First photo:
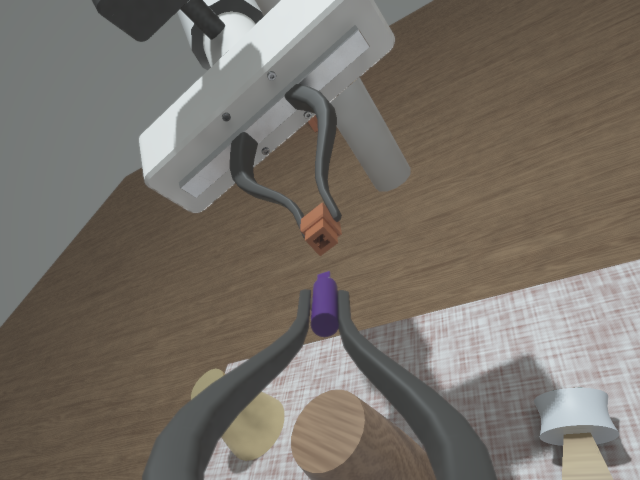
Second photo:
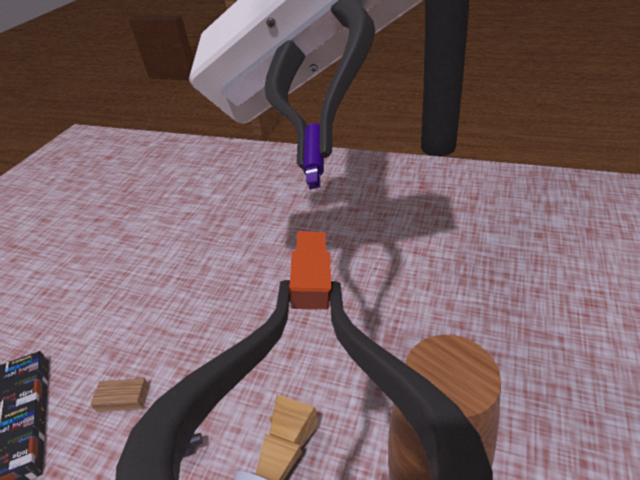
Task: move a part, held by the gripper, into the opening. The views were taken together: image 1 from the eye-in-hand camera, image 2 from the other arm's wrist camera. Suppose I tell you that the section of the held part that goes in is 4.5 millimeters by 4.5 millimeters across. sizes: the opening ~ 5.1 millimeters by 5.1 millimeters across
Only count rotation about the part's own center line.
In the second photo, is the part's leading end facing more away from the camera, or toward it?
Toward
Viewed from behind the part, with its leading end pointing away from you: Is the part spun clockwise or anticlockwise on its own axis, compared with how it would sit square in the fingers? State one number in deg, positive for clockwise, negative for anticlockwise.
-21
